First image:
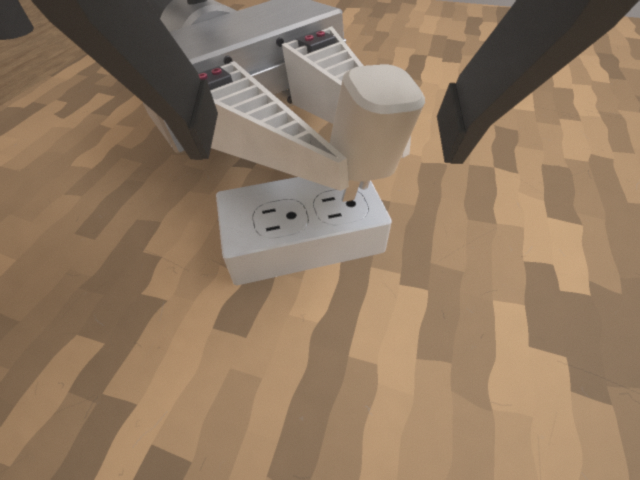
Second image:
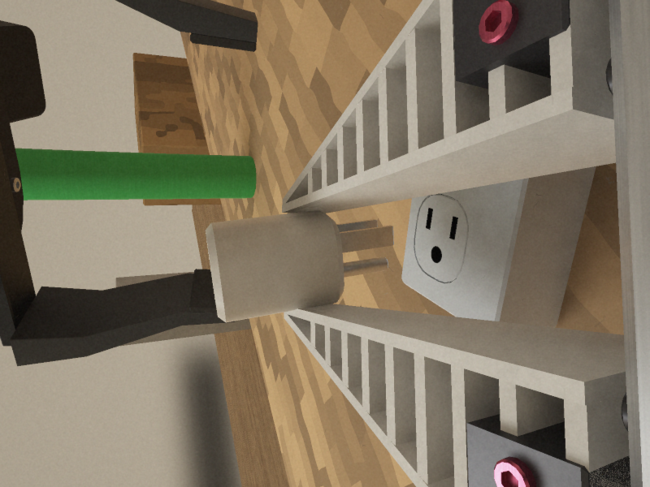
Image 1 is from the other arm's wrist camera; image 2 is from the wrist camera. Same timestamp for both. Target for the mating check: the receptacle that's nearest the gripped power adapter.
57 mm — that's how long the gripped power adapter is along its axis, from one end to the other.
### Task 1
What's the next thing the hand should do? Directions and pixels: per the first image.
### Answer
Tilt the gripped power adapter's rear end 9° left and 4° to the far side, pivoting on its tip. Twist it 5° clockwise, as seen from its rear end. Shift the gripped power adapter 5.6 mm left and 4.3 mm to the far side. Then push it straight in.
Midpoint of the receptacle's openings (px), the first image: (340, 205)
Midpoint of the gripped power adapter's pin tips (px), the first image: (352, 188)
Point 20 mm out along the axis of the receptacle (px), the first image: (341, 177)
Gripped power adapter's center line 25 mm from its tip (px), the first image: (364, 150)
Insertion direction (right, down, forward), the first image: [0.02, 0.63, 0.78]
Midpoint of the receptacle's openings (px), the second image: (438, 238)
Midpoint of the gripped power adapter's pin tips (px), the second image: (385, 246)
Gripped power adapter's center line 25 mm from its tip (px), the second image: (313, 257)
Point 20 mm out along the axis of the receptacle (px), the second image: (387, 241)
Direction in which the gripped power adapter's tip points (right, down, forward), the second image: [0.96, -0.14, 0.24]
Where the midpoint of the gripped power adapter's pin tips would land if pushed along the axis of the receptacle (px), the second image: (426, 243)
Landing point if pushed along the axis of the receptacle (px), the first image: (350, 211)

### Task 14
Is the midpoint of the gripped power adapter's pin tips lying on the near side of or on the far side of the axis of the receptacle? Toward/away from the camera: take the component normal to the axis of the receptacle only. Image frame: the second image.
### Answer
Far side

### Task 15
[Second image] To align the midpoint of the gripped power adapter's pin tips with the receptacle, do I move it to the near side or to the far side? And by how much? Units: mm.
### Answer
6.8 mm to the near side
